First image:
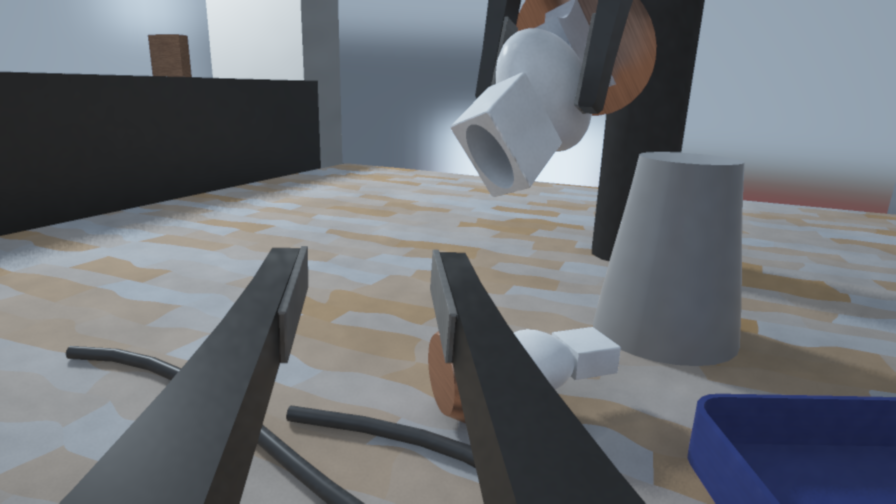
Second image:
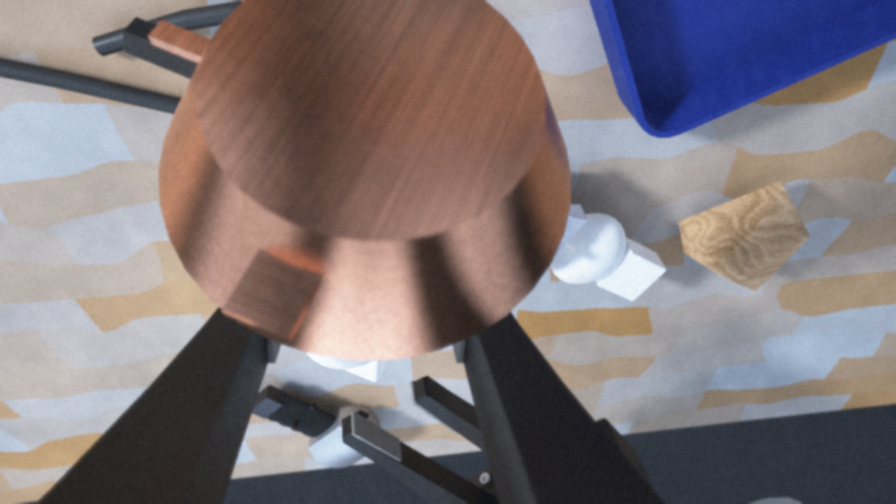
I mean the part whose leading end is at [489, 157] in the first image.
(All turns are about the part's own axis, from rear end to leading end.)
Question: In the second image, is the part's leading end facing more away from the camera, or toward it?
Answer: Away
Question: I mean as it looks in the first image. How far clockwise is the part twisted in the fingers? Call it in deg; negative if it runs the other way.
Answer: -23
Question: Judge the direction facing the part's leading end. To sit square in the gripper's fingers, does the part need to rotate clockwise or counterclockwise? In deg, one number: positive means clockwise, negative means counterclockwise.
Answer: 23
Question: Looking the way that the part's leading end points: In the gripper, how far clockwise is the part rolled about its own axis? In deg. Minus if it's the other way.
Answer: 23
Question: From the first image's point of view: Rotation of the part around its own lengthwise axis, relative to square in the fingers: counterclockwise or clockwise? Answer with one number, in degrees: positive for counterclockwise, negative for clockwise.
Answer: 23
